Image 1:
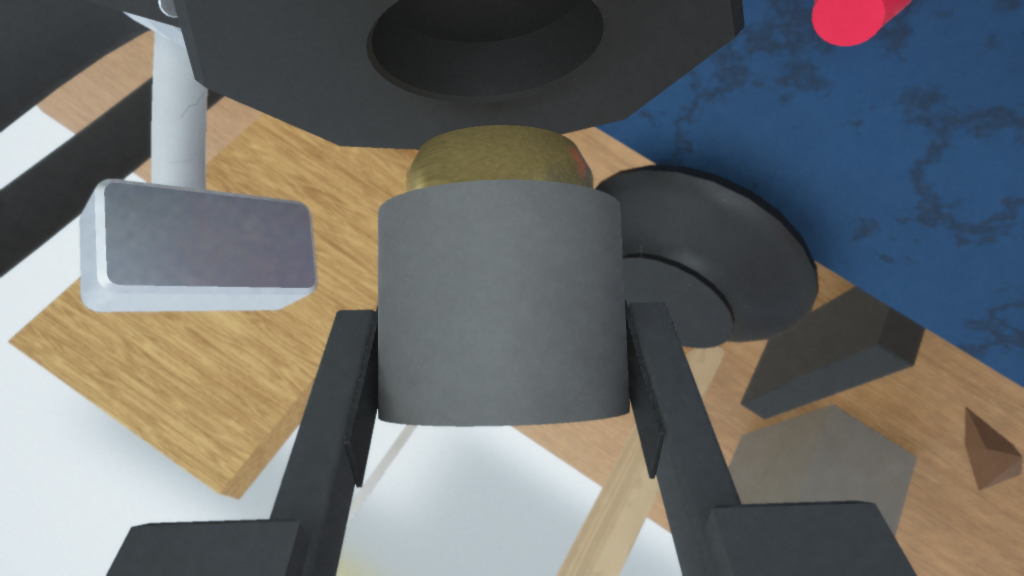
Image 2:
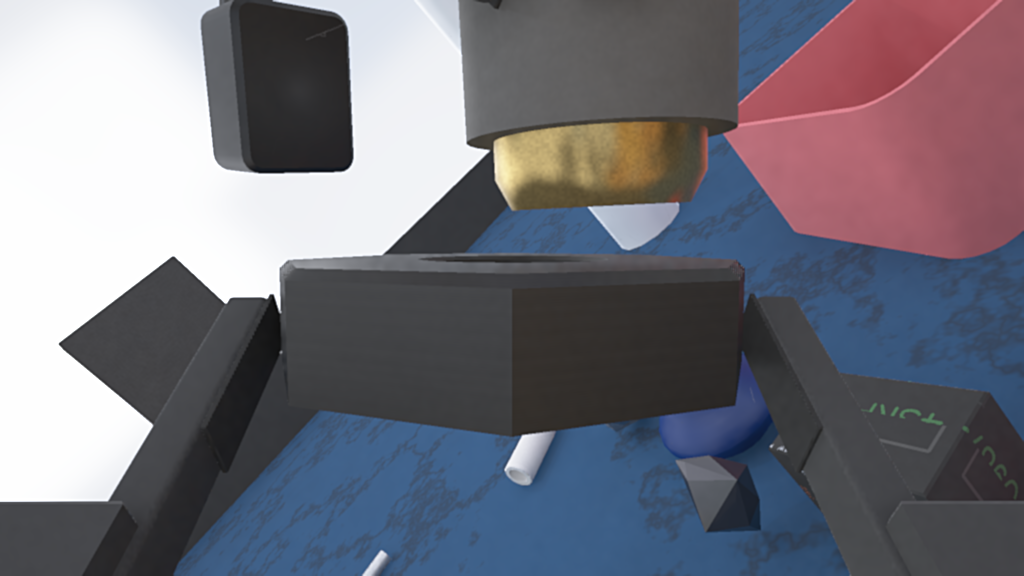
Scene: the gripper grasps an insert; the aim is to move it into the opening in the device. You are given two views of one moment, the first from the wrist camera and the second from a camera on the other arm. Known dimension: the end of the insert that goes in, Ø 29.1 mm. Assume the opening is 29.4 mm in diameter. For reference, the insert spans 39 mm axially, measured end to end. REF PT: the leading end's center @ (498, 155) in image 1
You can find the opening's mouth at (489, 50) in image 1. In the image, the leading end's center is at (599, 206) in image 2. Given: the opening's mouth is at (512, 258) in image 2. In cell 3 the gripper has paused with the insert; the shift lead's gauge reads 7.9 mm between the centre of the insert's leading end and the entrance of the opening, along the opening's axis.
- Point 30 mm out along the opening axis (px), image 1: (510, 281)
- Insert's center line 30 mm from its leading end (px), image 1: (503, 348)
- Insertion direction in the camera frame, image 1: [-0.09, -0.99, 0.12]
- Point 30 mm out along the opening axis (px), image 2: (512, 70)
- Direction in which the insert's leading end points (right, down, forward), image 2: [0.05, 0.99, 0.13]
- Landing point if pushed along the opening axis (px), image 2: (599, 261)
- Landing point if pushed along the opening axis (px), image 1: (493, 107)
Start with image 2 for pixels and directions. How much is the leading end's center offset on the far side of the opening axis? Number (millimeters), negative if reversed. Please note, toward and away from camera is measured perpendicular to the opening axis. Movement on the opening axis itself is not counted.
-12
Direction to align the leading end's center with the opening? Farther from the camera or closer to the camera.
Farther
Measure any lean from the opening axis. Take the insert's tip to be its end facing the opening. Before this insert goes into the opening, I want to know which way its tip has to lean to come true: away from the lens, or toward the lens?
Toward the lens
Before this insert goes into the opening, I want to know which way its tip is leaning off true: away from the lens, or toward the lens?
Away from the lens
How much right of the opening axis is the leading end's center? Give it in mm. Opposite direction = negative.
+13
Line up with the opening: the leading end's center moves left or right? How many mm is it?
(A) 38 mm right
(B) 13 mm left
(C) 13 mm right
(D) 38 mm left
B
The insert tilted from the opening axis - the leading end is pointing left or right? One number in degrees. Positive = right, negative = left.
+2.6
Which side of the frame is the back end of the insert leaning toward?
Left
